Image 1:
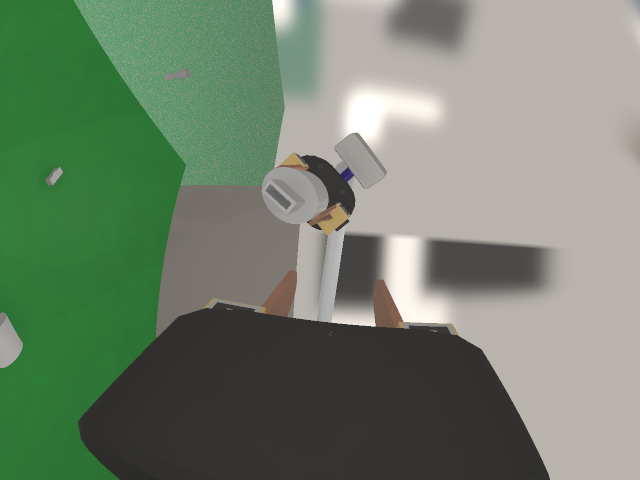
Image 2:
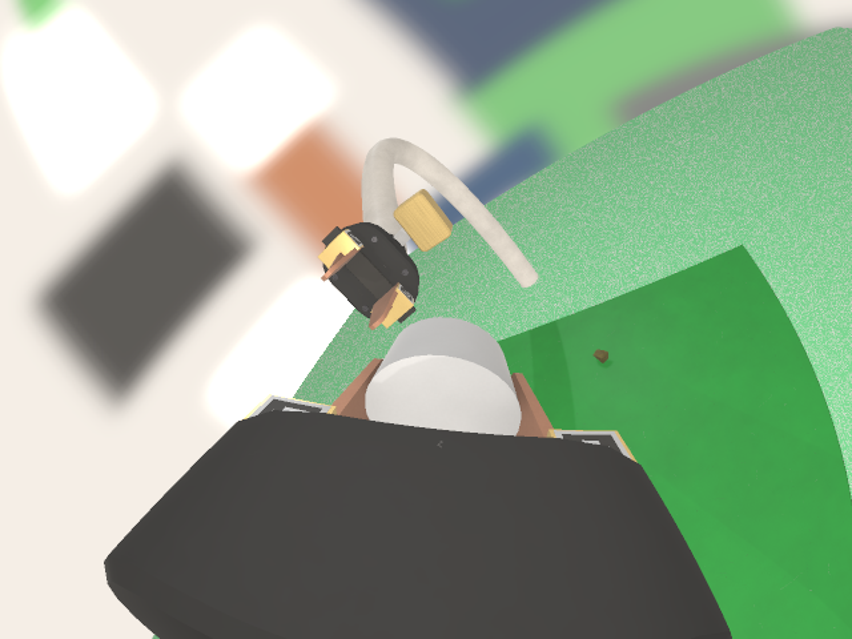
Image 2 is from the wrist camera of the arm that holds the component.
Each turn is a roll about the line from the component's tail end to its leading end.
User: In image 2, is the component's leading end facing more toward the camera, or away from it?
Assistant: away
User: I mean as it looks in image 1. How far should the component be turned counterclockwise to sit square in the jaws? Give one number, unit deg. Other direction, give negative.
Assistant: -8
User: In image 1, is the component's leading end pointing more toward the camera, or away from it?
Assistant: toward
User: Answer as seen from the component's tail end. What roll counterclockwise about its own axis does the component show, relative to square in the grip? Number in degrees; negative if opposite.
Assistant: -8
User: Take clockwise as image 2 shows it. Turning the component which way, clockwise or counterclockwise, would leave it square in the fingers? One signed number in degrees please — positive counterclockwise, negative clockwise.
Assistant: 8
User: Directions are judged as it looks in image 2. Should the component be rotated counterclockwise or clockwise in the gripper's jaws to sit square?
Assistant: counterclockwise
